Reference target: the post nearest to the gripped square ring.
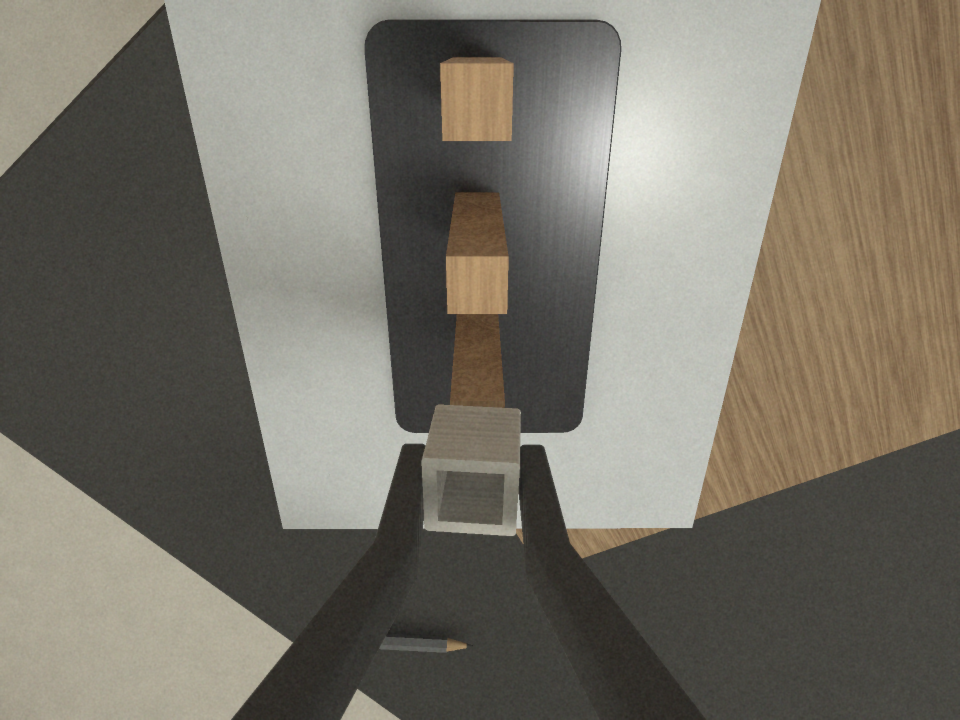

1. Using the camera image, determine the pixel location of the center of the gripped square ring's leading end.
(477, 440)

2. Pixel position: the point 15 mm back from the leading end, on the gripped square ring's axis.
(472, 479)

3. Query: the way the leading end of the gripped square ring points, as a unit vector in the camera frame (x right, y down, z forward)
[0.07, -0.47, 0.88]

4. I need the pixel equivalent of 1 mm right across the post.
3.7

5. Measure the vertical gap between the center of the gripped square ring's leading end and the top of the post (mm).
7.5

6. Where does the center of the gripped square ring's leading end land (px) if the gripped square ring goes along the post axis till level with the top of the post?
(477, 423)

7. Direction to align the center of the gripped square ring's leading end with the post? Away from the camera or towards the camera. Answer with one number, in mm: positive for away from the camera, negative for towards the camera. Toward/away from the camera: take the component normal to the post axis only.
0.0

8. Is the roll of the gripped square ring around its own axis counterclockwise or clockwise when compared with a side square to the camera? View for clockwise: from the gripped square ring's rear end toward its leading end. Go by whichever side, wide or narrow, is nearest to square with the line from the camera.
counterclockwise

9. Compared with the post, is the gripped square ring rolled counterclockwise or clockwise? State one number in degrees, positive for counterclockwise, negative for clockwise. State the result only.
-1

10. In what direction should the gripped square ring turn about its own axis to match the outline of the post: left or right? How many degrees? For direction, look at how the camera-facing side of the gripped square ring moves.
1 deg left

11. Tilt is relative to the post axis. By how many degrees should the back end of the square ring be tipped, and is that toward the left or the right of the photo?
4°, toward the right.

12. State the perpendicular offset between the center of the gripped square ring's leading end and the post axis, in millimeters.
0.0
